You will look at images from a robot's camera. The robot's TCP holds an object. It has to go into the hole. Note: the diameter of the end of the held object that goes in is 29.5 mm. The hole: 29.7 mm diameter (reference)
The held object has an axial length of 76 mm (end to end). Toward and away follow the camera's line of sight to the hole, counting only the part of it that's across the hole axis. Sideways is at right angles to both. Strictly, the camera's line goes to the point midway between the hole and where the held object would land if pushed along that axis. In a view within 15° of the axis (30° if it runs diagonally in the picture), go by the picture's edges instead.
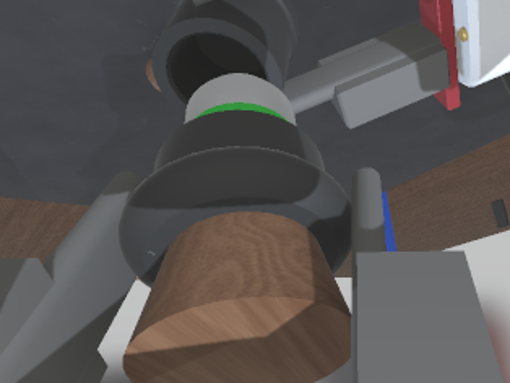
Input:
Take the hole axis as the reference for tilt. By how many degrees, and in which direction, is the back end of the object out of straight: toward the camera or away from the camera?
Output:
5°, toward the camera

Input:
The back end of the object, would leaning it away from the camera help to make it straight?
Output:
Yes

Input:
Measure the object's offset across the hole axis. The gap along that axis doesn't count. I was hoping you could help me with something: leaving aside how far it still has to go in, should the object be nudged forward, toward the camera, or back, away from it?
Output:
back

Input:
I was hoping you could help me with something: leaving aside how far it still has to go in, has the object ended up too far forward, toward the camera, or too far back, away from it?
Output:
forward

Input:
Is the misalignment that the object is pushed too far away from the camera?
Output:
No

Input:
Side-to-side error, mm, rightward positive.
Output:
9 mm

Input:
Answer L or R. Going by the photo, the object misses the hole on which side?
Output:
R

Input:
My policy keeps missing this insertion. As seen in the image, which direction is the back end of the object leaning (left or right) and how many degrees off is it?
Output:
Right, 9 degrees

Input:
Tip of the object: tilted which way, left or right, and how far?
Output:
9° to the left
